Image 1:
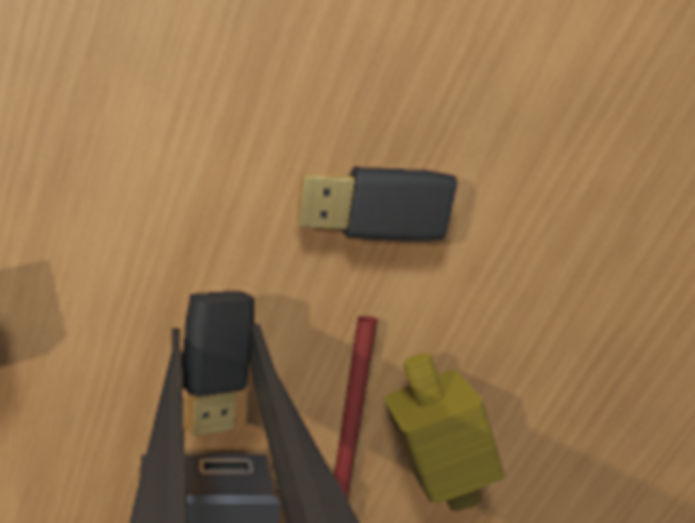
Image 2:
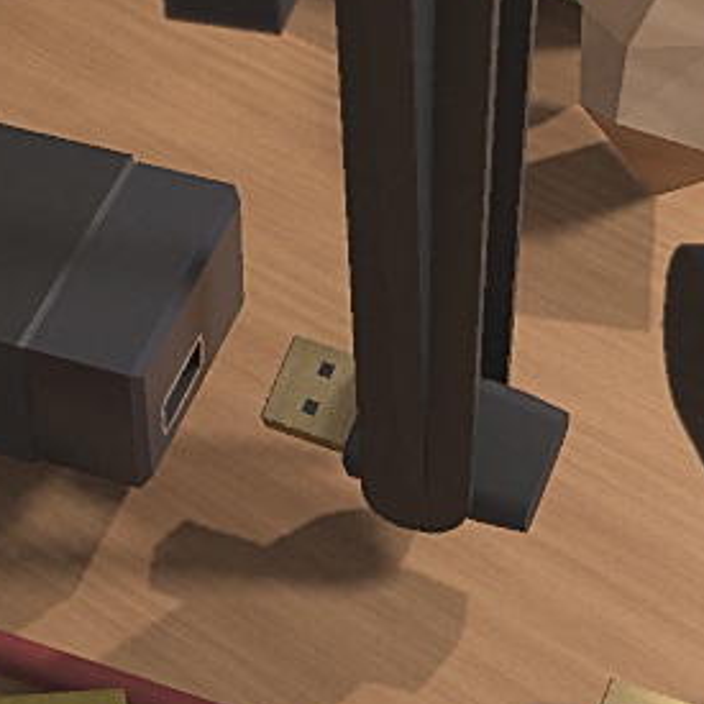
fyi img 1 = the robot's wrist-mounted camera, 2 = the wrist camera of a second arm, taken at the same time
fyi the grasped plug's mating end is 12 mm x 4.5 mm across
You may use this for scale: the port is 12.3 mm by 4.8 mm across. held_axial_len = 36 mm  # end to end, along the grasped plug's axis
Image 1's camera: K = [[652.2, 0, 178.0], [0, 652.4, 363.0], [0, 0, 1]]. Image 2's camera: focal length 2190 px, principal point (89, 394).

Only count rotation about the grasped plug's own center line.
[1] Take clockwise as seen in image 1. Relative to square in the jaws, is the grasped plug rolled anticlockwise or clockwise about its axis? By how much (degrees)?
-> Anticlockwise, 24 degrees
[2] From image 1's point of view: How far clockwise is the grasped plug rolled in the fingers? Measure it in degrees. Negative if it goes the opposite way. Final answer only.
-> -24
